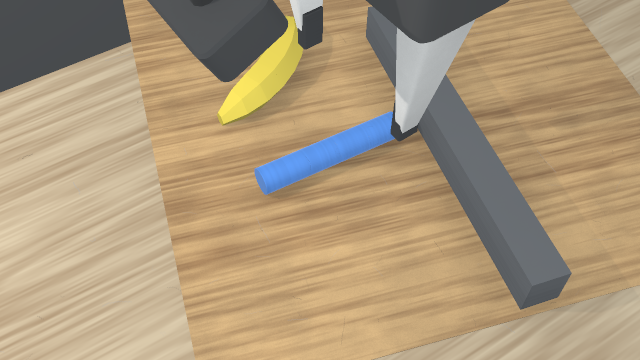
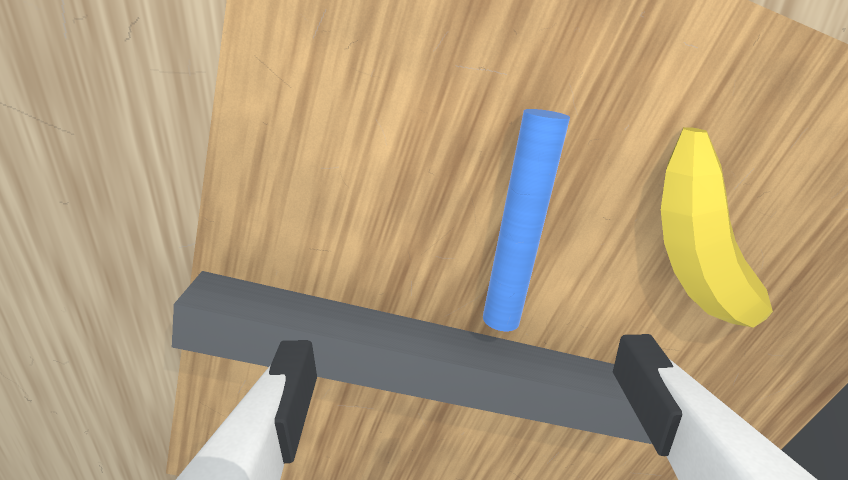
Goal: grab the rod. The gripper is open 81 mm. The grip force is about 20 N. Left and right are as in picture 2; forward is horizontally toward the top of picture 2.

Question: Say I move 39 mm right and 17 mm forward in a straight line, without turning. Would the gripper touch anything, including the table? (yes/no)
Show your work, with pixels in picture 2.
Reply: Path of the gripper's tip: (465, 356) to (622, 302)
Height above the table: 121 mm to 121 mm
Nothing is in the way.
Answer: no
